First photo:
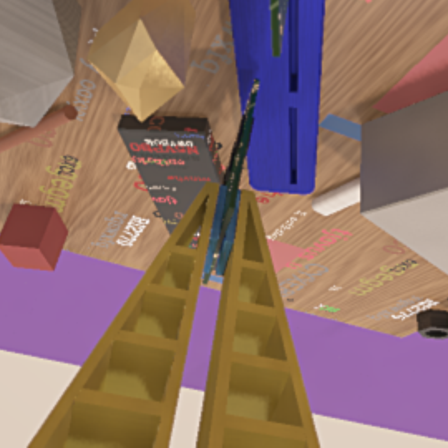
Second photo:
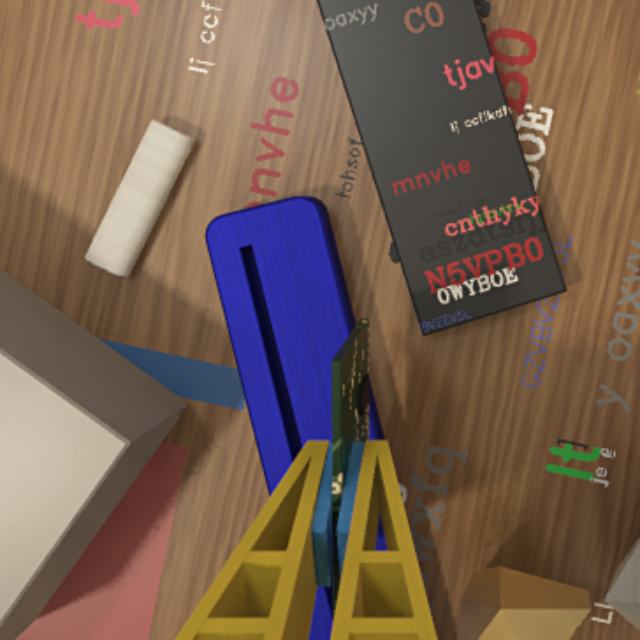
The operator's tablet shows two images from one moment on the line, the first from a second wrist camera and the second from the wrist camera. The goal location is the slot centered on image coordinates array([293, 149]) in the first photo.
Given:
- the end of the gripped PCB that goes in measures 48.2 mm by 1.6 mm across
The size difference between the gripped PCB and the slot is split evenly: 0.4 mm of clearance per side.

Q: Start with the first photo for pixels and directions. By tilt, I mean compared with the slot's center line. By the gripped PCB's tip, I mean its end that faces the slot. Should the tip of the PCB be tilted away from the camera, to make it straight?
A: No
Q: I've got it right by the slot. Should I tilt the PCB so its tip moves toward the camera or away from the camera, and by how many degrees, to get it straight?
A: Tip toward the camera, 2.5°
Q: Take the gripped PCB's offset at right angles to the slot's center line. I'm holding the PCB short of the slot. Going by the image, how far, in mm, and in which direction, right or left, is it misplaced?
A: 18.1 mm, left
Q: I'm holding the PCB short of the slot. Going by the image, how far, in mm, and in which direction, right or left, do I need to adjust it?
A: 18.1 mm, right
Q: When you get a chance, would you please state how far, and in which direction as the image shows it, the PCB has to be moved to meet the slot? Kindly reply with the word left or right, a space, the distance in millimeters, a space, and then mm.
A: right 18.1 mm
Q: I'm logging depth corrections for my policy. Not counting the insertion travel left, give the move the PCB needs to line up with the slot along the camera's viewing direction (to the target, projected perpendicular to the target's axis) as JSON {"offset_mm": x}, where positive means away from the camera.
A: {"offset_mm": 17.1}
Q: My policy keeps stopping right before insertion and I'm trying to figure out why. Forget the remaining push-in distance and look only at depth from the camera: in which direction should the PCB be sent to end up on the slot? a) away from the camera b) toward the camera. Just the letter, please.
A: a
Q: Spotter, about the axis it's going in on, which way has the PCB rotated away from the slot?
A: Clockwise
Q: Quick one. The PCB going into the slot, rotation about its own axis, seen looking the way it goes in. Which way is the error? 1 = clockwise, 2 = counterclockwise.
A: 1
